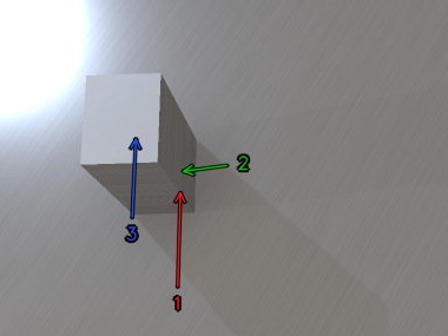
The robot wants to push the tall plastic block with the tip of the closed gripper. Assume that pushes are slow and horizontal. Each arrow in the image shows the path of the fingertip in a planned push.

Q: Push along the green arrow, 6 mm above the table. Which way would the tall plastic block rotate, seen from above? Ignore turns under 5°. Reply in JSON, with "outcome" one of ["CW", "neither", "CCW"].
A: {"outcome": "neither"}
